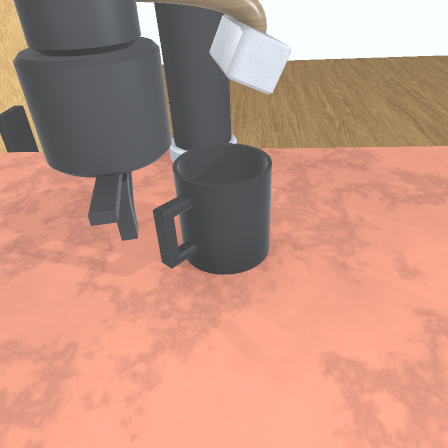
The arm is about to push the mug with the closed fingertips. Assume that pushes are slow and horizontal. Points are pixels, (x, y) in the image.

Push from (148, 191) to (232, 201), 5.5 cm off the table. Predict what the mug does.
It slides, and turns counterclockwise by about 20° (seen from above).
